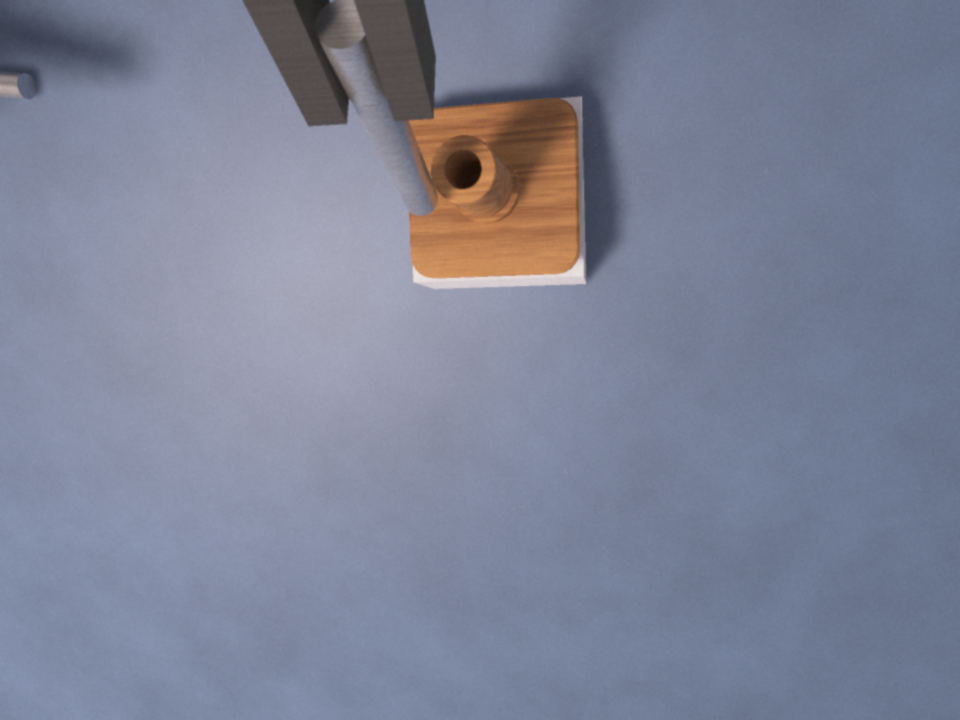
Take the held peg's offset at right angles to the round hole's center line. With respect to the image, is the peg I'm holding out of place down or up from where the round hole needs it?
down

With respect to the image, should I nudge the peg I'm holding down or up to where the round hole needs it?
up

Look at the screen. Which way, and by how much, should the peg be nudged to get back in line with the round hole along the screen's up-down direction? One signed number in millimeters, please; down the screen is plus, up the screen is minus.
-9.4 mm

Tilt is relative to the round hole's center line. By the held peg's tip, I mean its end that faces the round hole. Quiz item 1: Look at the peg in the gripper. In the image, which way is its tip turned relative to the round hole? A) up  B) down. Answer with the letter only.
B

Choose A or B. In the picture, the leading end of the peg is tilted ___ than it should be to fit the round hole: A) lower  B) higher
A

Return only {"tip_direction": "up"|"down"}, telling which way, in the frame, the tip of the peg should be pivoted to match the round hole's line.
{"tip_direction": "up"}

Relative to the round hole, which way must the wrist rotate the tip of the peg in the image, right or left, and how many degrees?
Right, 5 degrees

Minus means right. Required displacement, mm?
-11.6 mm

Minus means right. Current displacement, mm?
11.6 mm

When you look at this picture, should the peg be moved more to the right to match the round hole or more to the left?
right
